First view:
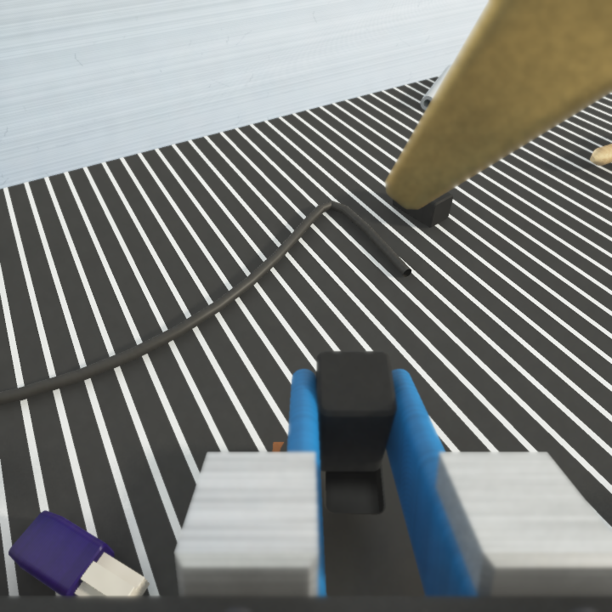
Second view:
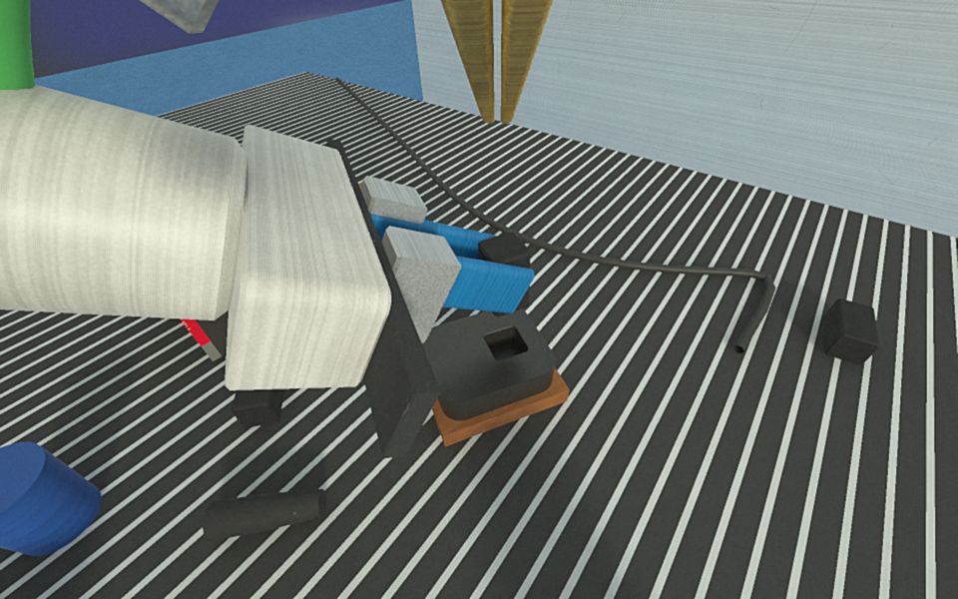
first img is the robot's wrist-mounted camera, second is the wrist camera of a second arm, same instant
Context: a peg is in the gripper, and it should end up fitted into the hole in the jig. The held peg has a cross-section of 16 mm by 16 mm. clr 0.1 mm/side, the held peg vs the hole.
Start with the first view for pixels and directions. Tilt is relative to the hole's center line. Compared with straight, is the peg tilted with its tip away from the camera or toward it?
It's tilted with its tip away from the camera.
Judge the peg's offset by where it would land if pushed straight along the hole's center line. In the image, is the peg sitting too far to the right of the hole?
No
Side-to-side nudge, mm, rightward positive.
3 mm
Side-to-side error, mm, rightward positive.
-3 mm
